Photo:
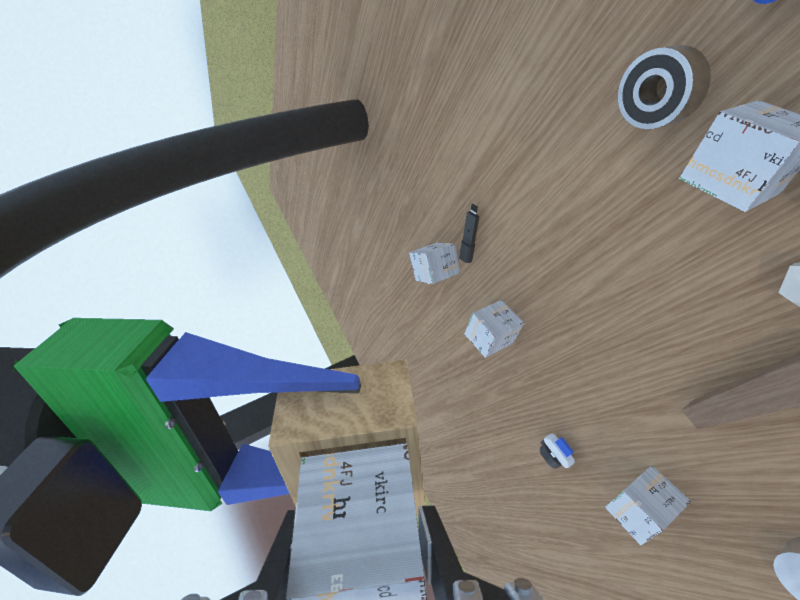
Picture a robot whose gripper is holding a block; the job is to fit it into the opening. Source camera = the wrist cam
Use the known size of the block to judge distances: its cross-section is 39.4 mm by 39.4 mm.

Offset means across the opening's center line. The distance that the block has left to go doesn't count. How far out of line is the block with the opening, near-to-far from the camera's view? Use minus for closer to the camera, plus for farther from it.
-3.3 mm

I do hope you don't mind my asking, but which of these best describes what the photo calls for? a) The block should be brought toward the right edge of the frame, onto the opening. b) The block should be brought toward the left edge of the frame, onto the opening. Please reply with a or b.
b

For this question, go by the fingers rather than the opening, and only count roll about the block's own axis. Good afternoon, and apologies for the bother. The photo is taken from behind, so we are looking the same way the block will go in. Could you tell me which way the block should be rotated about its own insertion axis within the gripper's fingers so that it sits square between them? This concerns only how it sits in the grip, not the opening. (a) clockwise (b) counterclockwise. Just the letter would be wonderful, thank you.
a
